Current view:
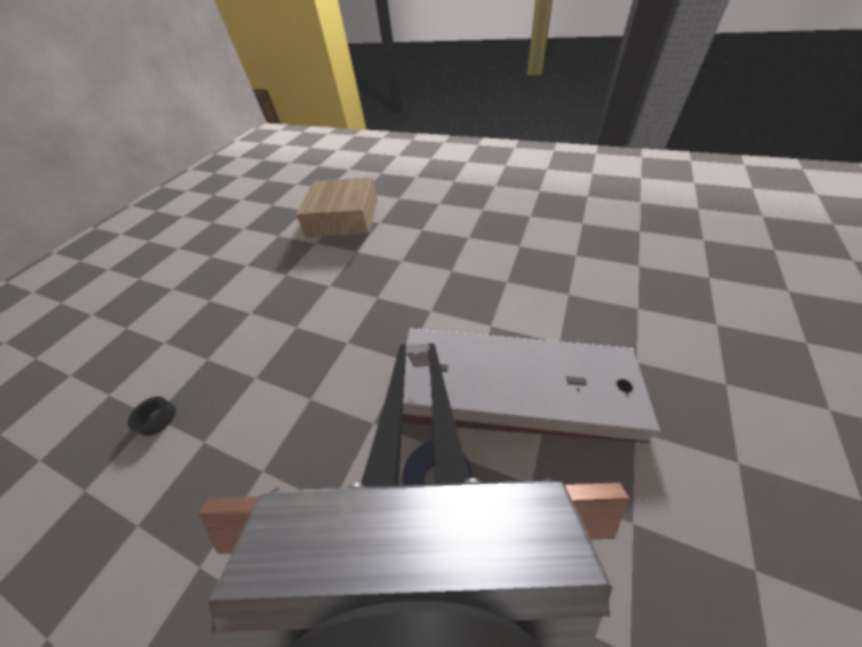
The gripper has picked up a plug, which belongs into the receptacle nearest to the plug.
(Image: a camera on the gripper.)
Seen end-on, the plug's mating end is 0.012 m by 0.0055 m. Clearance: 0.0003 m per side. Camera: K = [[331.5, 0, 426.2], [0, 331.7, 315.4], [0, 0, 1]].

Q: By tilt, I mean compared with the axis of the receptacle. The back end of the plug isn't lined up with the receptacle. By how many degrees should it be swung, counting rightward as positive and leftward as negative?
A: +12.5°
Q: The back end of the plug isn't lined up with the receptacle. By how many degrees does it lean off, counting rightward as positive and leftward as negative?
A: -12.5°
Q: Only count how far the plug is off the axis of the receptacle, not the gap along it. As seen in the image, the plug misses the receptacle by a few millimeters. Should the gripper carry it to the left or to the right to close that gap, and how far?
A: To the right, 10 mm
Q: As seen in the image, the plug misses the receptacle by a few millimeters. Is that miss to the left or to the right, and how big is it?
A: To the left, 10 mm
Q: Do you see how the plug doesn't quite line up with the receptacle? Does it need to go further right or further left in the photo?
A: It needs to go further right.
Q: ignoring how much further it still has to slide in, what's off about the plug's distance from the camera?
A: it's too close
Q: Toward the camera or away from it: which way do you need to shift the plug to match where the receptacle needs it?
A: Away
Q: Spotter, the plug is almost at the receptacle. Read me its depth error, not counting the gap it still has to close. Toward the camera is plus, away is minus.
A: +4 mm
